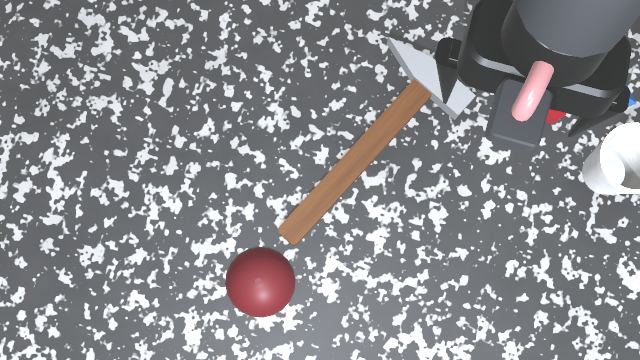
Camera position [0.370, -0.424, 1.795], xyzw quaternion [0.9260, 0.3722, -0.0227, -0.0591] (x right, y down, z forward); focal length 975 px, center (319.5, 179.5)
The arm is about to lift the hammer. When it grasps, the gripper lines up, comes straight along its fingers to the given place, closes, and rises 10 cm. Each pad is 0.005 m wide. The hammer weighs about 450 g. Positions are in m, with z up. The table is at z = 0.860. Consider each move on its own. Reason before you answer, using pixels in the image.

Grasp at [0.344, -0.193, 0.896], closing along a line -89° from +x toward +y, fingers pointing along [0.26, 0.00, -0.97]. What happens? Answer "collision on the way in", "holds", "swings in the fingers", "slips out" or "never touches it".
Open fingertips: [433, 143] and [503, 67]
Their height above the table: 0.036 m
Way in: clear.
Between the pads: nothing. They close 0.038 m to the side of it.
Answer: never touches it

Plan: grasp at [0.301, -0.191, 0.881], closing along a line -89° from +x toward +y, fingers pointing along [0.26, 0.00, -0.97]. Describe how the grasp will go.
Open fingertips: [399, 114] and [468, 40]
Their height above the table: 0.021 m
Way in: clear.
The fingers overlap it by 0.005 m from their tips.
Width at the pads: 0.025 m
Once gripped, the pads press on it head-on.
Weight: about 450 g
Center of mass: [424, 90]
The pads can hold that.
Answer: It's held firmly, and lifts cleanly.

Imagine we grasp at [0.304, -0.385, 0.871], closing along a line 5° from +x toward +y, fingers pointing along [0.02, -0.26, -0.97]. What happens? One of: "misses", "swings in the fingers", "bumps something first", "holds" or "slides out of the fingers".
Open fingertips: [255, 193] and [337, 258]
Their height above the table: 0.011 m
Way in: clear.
The fingers overlap it by 0.009 m from their tips.
Width at the pads: 0.023 m
Once gripped, the pads press on it head-on.
Weight: about 450 g
Center of mass: [424, 90]
That's more twist than the pads can resist.
Answer: swings in the fingers

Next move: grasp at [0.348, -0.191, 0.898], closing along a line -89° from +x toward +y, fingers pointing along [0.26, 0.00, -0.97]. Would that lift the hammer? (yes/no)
Open fingertips: [438, 145] and [508, 69]
Their height above the table: 0.038 m
Way in: clear.
Between the pads: nothing. They close 0.045 m to the side of it.
Answer: no

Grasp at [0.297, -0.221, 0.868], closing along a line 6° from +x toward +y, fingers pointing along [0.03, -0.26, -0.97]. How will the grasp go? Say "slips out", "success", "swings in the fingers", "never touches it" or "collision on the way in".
Open fingertips: [368, 67] and [449, 129]
Their height above the table: 0.008 m
Way in: clear.
The fingers overlap it by 0.012 m from their tips.
Width at the pads: 0.023 m
Once gripped, the pads press on it about 5° from head-on.
Weight: about 450 g
Center of mass: [424, 90]
The pads can hold that.
Answer: success
